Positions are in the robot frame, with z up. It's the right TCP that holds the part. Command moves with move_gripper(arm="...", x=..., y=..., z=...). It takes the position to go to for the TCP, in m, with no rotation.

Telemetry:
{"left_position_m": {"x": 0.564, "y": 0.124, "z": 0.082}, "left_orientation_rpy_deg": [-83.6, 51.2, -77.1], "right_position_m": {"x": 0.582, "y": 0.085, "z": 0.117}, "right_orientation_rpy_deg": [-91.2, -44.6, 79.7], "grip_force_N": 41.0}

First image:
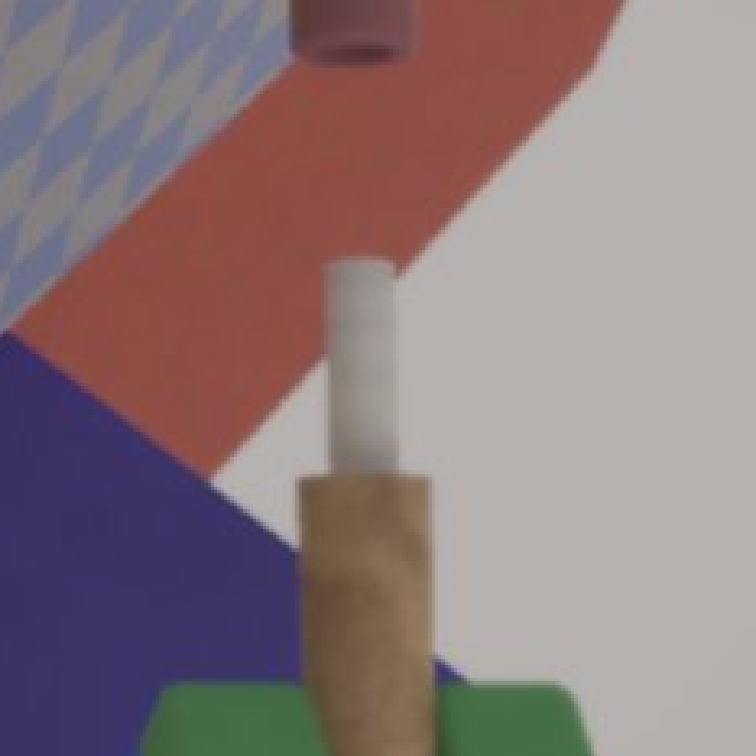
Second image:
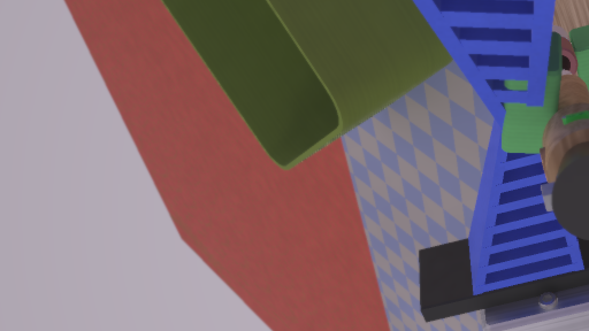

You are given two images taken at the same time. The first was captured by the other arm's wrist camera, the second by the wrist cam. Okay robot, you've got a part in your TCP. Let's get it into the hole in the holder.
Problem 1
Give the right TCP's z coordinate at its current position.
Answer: 0.117 m
